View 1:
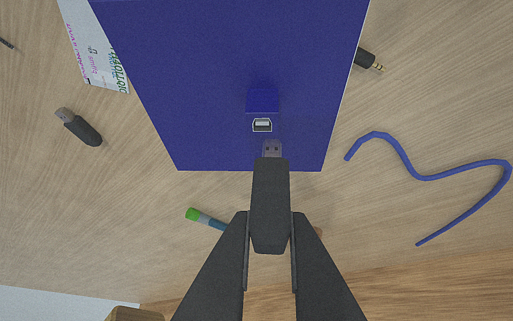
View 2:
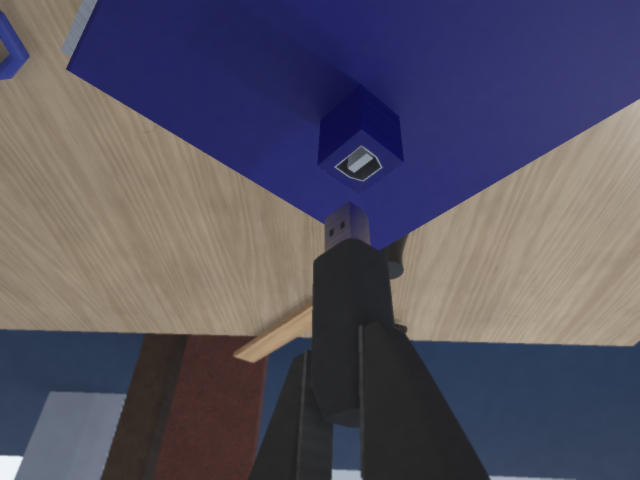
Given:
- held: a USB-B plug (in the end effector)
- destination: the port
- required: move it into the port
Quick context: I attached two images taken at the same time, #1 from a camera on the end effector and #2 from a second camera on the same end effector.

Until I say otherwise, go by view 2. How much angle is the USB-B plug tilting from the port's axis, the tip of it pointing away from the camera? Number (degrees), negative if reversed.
-1
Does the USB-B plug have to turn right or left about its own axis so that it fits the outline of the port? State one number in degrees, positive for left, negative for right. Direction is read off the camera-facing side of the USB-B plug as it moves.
0
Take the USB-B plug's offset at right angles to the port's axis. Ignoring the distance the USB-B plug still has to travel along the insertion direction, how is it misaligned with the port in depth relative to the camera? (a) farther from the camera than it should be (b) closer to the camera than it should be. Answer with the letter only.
a
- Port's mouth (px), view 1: [262, 124]
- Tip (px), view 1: [272, 144]
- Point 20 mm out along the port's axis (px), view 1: [260, 158]
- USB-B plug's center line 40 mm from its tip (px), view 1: [269, 235]
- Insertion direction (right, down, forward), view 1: [0.04, -0.79, 0.62]
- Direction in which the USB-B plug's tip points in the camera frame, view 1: [0.06, -0.77, 0.64]
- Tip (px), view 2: [348, 216]
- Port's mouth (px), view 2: [360, 165]
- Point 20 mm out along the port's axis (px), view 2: [361, 230]
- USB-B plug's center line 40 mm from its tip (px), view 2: [355, 391]
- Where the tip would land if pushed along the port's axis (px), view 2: [348, 176]
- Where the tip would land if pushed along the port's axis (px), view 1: [272, 124]
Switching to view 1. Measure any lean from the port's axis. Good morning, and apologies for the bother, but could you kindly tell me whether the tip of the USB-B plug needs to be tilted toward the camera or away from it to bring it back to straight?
Toward
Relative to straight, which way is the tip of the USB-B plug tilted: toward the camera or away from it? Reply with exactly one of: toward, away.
away
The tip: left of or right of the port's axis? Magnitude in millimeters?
Right, 4.6 mm
